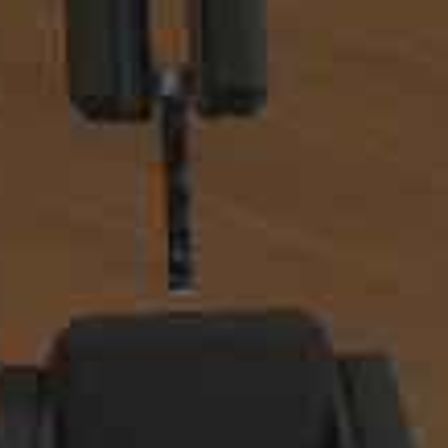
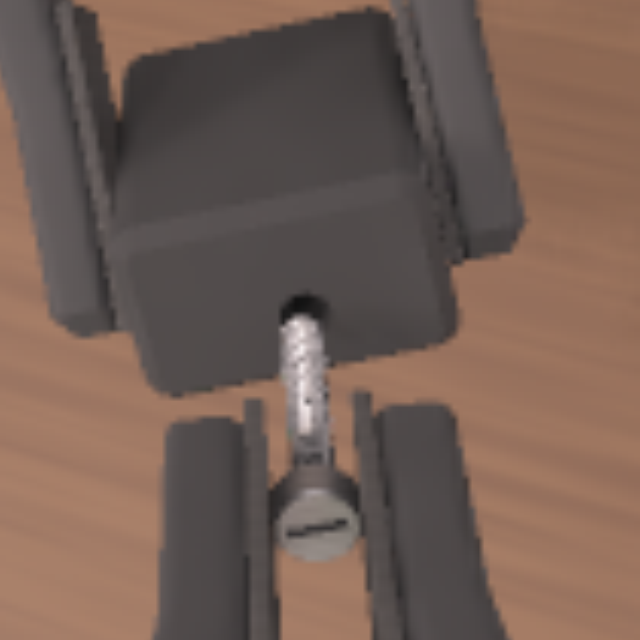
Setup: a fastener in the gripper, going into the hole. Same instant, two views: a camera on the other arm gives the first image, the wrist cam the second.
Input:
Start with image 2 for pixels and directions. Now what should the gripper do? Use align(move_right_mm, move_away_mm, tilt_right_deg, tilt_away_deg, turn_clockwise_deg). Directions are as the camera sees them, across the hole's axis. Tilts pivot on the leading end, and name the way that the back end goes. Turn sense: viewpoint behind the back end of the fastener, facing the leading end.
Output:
align(0.4, -0.1, 0, 0, 0)
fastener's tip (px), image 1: [181, 292]
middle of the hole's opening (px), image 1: [177, 314]
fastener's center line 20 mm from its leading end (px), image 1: [172, 78]
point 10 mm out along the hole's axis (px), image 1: [173, 204]
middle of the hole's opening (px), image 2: [305, 316]
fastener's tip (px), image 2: [302, 332]
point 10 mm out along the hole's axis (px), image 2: [313, 400]
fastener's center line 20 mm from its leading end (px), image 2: [317, 519]
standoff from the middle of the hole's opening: 1.9 mm
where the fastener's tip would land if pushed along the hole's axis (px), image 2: [300, 317]
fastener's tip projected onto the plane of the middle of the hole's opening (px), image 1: [181, 313]
